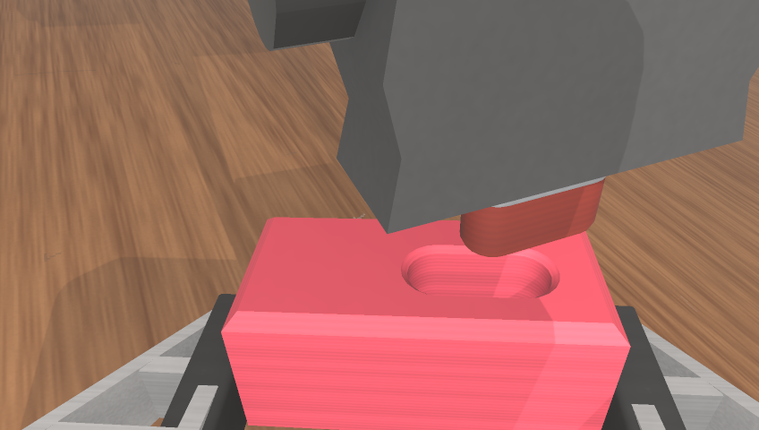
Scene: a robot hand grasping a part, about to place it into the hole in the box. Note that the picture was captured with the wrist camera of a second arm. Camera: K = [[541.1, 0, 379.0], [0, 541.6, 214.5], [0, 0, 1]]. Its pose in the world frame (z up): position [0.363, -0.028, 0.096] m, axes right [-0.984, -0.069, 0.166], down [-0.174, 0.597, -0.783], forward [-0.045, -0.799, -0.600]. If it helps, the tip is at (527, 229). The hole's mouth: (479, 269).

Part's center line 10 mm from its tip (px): (544, 124)
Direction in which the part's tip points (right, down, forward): [0.03, 0.81, 0.58]
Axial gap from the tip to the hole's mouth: 7.1 mm
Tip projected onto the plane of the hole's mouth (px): (517, 289)
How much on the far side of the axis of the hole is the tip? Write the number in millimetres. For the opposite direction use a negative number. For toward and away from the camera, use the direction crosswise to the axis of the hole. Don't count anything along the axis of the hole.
-1.9
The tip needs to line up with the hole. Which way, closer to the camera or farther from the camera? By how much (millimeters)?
1.9 mm farther
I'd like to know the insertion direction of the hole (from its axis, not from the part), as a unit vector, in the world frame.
[-0.20, 0.02, -0.98]
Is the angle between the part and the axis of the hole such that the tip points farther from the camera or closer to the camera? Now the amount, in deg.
0°
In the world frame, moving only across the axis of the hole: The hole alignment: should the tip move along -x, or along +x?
+x
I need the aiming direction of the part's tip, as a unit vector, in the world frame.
[-0.20, 0.02, -0.98]
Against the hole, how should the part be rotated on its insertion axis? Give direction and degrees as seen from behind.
Clockwise 26°
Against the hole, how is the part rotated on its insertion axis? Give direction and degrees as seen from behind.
Anticlockwise 26°
